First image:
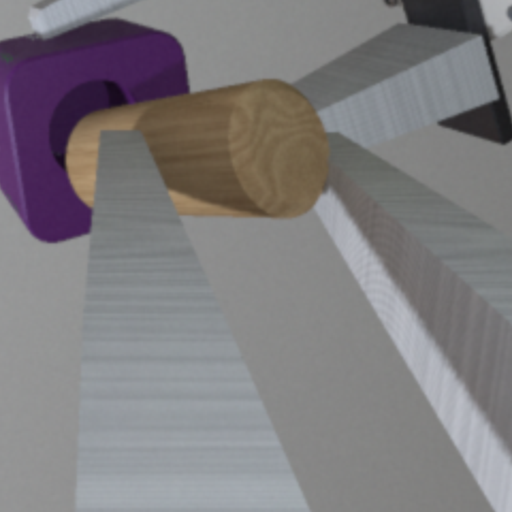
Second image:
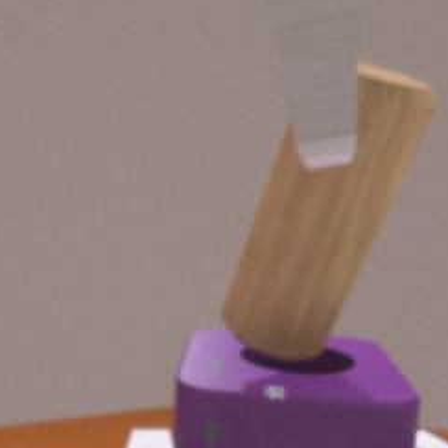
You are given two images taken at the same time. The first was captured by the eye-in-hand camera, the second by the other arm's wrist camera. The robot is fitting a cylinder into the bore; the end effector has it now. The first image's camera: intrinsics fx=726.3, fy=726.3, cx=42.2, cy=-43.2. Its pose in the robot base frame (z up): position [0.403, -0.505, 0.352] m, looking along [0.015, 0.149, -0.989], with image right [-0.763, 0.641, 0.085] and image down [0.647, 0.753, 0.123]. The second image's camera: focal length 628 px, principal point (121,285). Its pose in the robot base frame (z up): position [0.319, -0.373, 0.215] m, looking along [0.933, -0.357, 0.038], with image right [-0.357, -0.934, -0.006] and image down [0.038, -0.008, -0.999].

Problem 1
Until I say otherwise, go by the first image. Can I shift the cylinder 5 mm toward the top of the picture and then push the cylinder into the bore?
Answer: Not yet. Tilt the cylinder's back end 13° to the left and 18° toward the bottom of the picture, pivoting on its tip. Then make that move, and push it straight in.
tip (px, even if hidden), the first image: (104,161)
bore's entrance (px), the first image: (97,130)
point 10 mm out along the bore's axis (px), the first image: (115,143)
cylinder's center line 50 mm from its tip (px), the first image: (289,145)
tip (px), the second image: (269,334)
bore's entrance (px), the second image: (296,356)
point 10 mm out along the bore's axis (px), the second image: (299,305)
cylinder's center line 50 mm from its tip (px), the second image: (375,73)
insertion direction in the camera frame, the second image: [-0.01, 0.98, 0.18]
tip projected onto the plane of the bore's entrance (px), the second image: (268,353)
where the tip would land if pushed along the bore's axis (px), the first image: (97,155)
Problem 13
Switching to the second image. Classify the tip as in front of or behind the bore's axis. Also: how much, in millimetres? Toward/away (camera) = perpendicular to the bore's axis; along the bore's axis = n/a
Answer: 0 mm
